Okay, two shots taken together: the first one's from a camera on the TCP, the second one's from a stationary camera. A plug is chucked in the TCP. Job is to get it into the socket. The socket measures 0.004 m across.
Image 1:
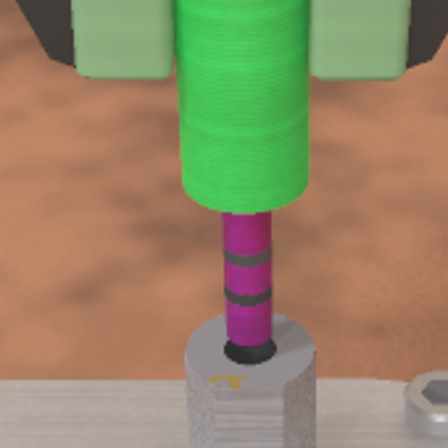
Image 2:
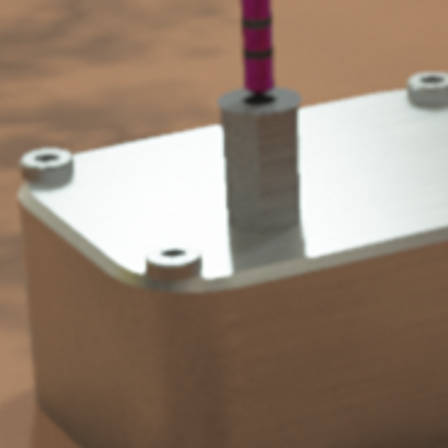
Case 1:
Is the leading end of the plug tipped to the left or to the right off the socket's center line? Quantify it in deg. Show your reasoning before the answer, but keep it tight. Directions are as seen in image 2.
Leading end at (259, 91)
10 mm back along its center line: (256, 3)
If it were straight, that would be at (256, 3)
The difference has a component of 0.1 px to the right
At about 9.01 px/mm, that's 0.1 / 9.01 = 0.0 mm
Its top leans asin(0.0 / 10) = 0° that way
Answer: 0°
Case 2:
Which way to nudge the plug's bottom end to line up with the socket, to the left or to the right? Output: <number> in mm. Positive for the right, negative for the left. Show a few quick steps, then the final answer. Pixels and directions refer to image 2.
Leading end at (259, 91), socket at (259, 100)
Gap along the axis ≈ 1.1 mm
Pushed straight in, it lands at (259, 100)
Its miss has a component of 0.3 px to the right
Scale that way ≈ 8.85 px/mm
Offset = 0.3 / 8.85 = 0.0 mm
Answer: 0.0
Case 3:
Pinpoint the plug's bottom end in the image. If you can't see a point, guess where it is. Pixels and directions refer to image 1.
(249, 337)
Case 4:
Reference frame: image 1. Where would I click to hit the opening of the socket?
(250, 349)
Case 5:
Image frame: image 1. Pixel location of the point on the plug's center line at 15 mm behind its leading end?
(245, 166)
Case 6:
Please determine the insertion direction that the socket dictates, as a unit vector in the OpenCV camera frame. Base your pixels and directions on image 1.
[0.01, 0.79, 0.61]
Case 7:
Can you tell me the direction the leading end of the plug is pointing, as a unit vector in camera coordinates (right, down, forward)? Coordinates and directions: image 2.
[0.04, 0.85, 0.52]
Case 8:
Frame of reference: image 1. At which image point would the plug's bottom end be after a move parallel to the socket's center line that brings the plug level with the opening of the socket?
(250, 348)
